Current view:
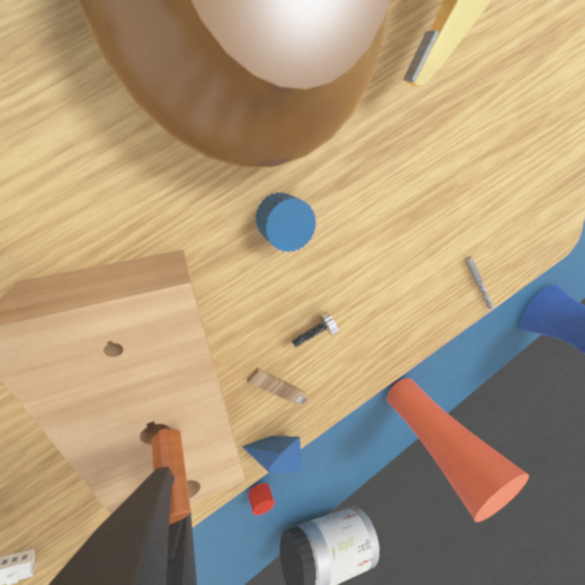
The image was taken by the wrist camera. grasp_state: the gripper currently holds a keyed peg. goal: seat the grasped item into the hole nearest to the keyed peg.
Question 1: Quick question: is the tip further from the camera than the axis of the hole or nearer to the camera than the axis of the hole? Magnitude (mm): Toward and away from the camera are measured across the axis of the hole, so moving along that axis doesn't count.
nearer, 1.0 mm

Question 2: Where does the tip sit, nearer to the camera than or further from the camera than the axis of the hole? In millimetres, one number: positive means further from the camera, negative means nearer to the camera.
-1.0

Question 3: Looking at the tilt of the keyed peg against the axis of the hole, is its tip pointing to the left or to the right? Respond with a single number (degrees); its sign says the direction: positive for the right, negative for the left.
-4.0

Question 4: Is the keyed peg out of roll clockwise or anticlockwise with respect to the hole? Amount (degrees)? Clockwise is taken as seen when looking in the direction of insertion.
clockwise, 4.8°

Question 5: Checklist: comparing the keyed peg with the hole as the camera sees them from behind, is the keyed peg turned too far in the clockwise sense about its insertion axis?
Yes

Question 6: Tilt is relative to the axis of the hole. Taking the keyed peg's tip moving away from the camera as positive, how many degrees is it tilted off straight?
-17.3°

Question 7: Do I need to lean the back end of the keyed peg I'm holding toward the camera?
Yes.
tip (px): (166, 435)
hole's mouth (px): (155, 434)
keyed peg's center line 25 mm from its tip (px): (172, 504)
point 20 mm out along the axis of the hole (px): (154, 481)
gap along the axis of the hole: 2.4 mm
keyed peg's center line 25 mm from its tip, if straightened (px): (167, 496)
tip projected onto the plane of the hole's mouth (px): (166, 430)
